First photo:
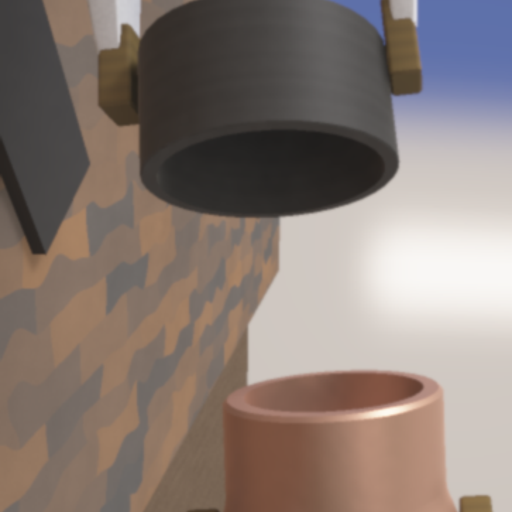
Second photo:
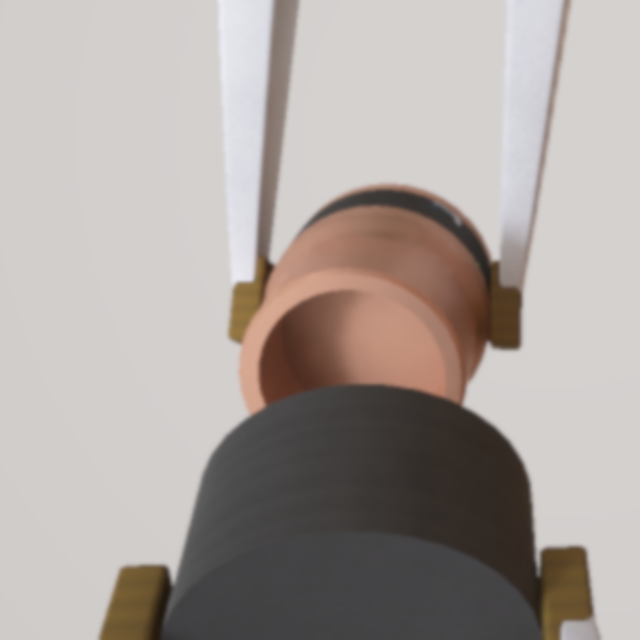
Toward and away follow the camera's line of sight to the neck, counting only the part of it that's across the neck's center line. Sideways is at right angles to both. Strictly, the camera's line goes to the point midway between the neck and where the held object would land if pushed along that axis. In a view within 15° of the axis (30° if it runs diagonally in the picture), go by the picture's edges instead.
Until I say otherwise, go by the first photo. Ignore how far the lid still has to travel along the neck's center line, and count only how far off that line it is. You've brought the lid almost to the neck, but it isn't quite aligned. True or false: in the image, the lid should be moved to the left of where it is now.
False
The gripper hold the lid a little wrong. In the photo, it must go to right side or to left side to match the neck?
Right side
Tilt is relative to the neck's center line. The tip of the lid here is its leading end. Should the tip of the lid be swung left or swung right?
It should be swung left.
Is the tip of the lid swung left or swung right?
It's swung right.
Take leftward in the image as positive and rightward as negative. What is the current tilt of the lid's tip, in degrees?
-2.6°
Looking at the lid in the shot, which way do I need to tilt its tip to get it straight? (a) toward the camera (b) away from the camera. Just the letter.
b
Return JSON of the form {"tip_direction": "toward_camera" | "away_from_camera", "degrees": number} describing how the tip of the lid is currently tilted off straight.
{"tip_direction": "toward_camera", "degrees": 17.9}
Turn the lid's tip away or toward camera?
away
